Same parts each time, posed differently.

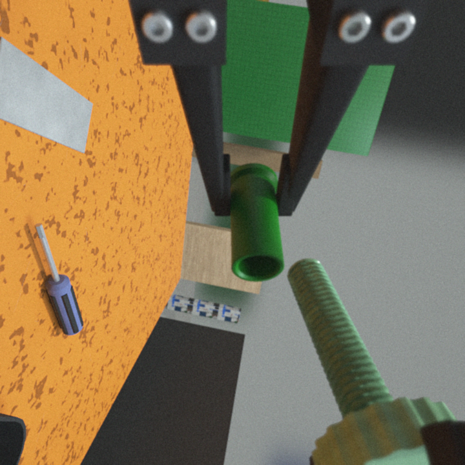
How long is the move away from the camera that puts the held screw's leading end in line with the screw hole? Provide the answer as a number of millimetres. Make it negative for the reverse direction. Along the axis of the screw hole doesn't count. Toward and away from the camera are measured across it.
+1.8
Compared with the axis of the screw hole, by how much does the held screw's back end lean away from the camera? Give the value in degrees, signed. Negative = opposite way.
-16
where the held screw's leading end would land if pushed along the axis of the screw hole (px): (302, 260)
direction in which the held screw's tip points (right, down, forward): [-0.13, -0.55, 0.83]

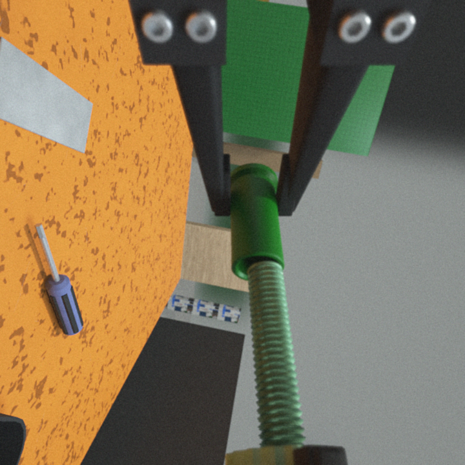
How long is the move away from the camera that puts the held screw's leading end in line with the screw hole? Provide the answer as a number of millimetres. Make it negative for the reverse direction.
+0.8
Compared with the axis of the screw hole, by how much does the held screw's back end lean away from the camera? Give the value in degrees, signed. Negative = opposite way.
+1
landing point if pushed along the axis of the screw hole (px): (264, 266)
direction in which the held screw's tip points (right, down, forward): [-0.03, -0.79, 0.61]

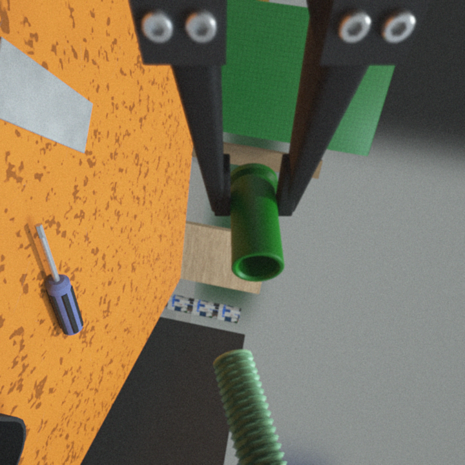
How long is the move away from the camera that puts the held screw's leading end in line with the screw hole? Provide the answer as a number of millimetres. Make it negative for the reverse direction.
-1.6
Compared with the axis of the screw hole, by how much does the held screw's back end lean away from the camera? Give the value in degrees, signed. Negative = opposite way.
-2
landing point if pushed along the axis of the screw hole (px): (231, 271)
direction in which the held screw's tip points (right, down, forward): [-0.27, -0.71, 0.65]

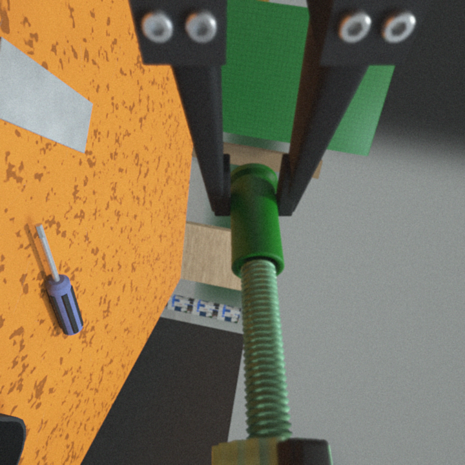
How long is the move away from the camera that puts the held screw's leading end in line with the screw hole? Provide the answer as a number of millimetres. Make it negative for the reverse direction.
0.0
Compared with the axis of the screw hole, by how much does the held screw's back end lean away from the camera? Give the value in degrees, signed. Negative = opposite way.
0
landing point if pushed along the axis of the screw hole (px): (257, 268)
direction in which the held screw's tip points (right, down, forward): [-0.01, -0.78, 0.63]

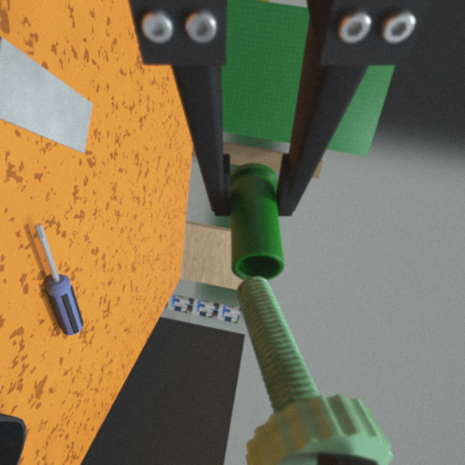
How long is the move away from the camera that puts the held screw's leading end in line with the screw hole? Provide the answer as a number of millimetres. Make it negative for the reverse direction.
-5.5
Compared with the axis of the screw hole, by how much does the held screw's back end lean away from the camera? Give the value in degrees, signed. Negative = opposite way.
-21
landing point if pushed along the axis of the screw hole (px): (252, 277)
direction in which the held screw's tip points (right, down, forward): [-0.19, -0.48, 0.86]

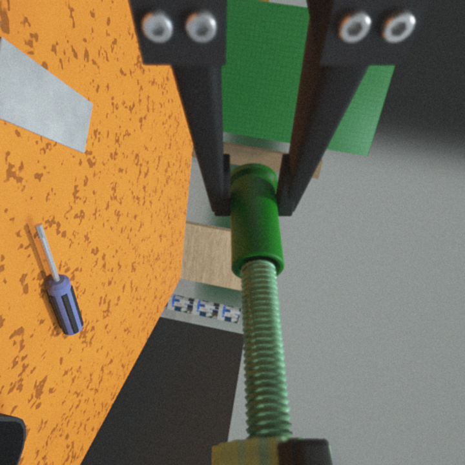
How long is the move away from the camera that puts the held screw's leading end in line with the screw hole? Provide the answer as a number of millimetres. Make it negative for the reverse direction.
-0.2
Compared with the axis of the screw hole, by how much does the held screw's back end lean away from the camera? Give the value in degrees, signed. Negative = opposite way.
0
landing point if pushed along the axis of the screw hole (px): (258, 268)
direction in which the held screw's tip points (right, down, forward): [-0.01, -0.77, 0.63]
